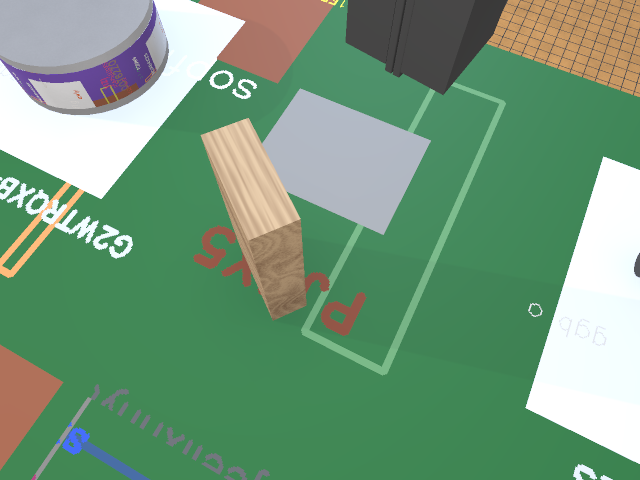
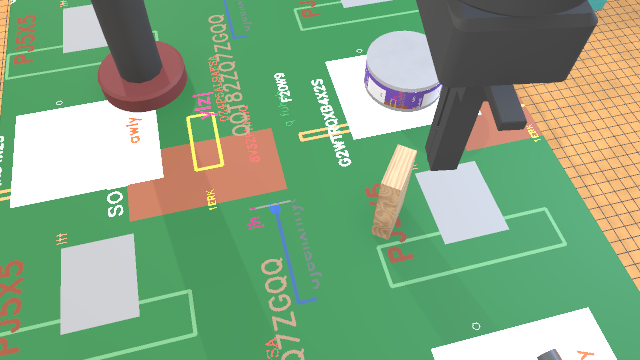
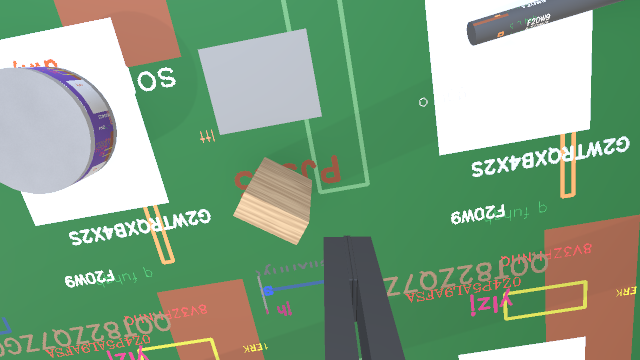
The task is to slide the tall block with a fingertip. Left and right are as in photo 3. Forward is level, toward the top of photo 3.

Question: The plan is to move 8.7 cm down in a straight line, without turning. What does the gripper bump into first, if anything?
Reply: Nothing
